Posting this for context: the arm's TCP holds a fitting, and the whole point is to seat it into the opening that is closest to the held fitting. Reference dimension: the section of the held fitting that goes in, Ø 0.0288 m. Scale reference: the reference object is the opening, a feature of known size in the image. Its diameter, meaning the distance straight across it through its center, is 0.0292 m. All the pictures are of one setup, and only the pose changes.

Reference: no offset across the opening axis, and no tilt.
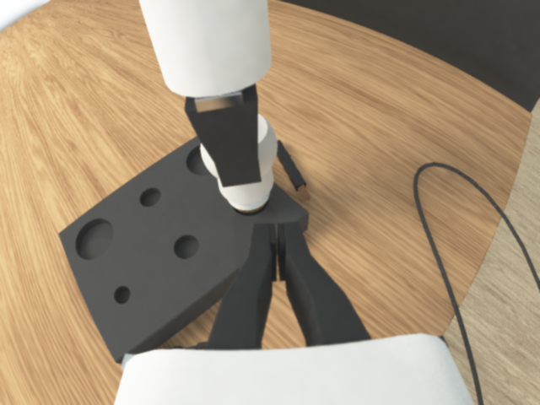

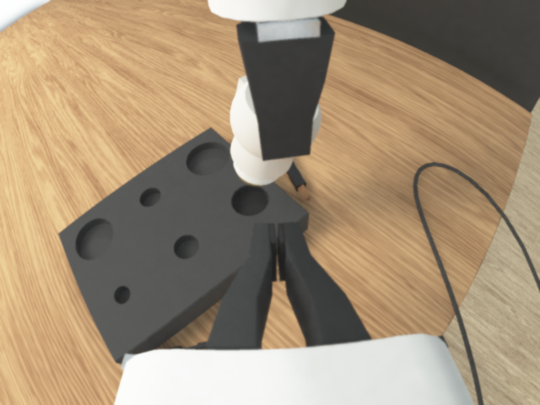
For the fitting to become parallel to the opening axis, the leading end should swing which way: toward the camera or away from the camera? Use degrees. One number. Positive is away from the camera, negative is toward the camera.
-13
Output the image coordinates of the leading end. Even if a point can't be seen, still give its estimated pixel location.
(255, 169)
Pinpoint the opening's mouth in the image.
(249, 199)

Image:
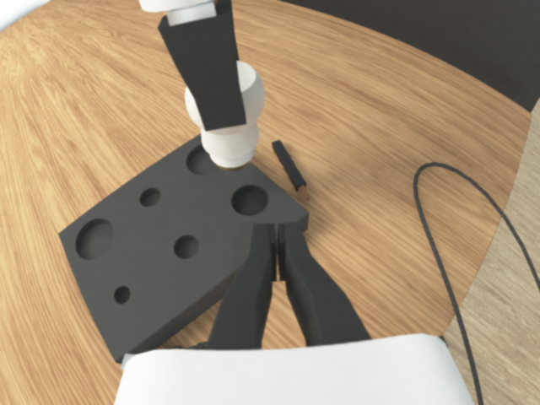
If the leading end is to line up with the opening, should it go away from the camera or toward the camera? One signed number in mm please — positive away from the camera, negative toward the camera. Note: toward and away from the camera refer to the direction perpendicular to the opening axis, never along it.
-20.3
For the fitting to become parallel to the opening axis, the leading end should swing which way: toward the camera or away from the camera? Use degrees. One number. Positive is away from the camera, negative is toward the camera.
-3
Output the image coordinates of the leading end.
(233, 157)
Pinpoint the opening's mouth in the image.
(249, 199)

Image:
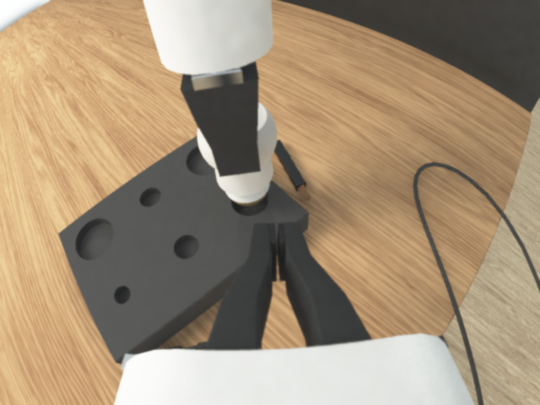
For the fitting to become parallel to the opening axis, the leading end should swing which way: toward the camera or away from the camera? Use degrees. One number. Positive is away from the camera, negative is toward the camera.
0
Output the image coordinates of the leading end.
(248, 190)
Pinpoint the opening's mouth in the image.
(249, 199)

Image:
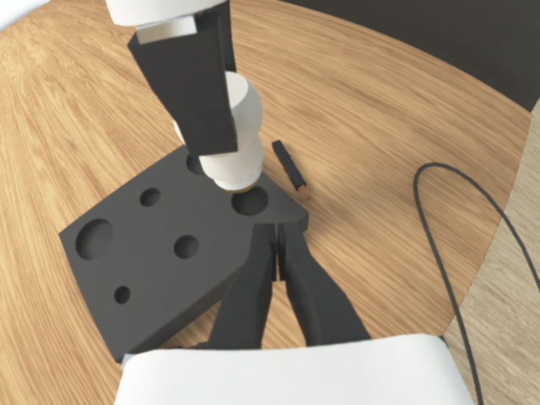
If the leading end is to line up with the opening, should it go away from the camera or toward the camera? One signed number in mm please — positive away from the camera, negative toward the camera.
5.2
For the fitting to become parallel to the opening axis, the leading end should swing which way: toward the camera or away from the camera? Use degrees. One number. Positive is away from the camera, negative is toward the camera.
-1
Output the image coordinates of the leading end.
(239, 176)
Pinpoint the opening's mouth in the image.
(249, 199)

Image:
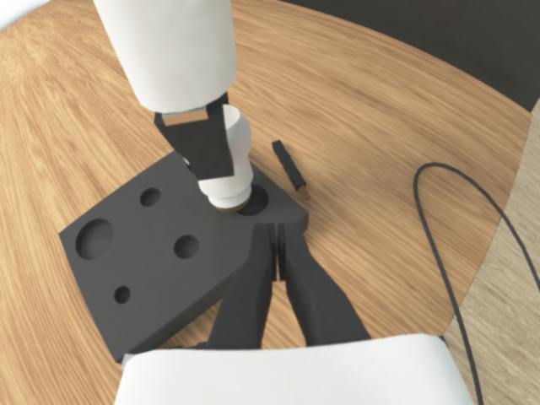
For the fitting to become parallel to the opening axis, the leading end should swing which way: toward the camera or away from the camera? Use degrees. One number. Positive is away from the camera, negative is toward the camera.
10
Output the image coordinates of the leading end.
(231, 199)
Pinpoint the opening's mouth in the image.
(249, 199)

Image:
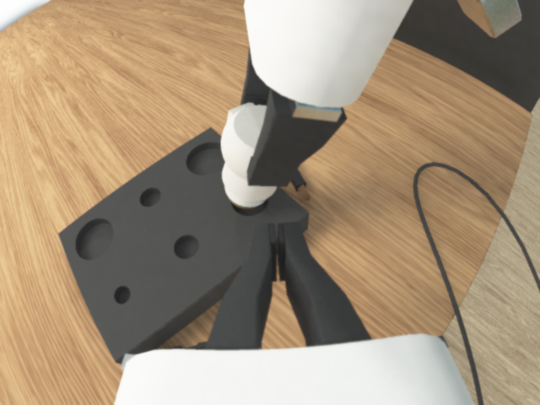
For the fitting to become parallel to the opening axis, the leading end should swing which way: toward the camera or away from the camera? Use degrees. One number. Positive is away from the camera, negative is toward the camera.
-6
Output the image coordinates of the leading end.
(245, 193)
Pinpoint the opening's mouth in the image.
(249, 199)

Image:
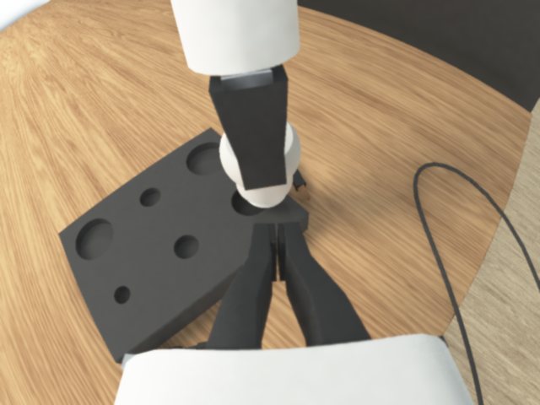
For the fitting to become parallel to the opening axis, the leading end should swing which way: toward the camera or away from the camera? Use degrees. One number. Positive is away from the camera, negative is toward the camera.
-10
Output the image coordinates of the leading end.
(265, 191)
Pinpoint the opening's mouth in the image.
(249, 199)
